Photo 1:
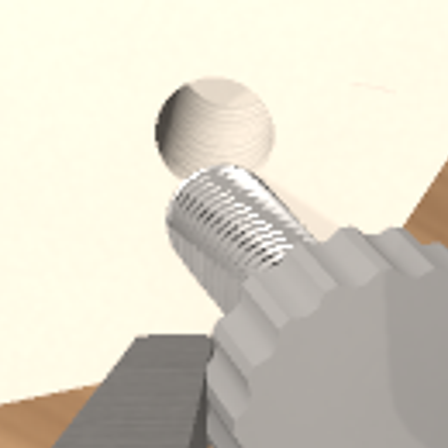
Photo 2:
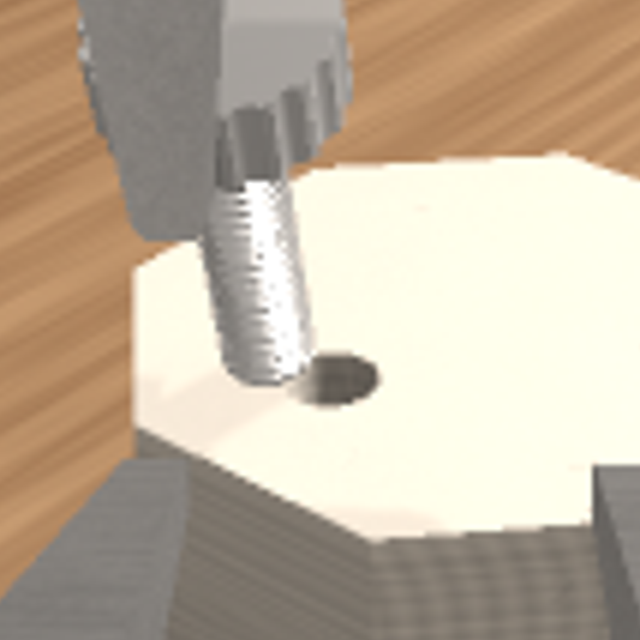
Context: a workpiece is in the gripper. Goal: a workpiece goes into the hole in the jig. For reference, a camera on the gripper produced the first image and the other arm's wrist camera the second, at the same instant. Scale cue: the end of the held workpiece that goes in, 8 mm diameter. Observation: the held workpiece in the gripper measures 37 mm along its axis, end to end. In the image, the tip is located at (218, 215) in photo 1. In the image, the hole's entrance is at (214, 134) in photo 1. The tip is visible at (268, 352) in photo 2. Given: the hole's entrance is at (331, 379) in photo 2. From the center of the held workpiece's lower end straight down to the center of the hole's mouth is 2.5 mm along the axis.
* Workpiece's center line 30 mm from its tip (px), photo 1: (353, 377)
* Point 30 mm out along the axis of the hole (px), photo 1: (182, 284)
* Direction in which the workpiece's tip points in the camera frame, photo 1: [-0.36, -0.26, 0.89]
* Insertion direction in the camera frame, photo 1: [-0.03, -0.26, 0.96]
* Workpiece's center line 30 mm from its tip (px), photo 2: (223, 94)
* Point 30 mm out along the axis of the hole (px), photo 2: (320, 51)
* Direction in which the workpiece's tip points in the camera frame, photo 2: [0.04, 0.67, 0.74]
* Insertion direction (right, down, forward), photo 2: [-0.01, 0.88, 0.48]
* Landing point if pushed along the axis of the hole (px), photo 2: (269, 377)
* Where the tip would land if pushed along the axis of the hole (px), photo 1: (220, 203)
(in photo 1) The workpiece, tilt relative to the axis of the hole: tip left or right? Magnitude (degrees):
Left, 19°
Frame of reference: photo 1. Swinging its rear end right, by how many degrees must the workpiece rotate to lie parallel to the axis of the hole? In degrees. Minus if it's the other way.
-19
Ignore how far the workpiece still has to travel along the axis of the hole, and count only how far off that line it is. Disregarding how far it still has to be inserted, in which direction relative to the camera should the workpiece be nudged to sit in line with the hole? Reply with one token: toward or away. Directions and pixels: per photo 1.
toward
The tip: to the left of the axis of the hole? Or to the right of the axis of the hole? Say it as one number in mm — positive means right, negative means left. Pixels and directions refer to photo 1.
+1
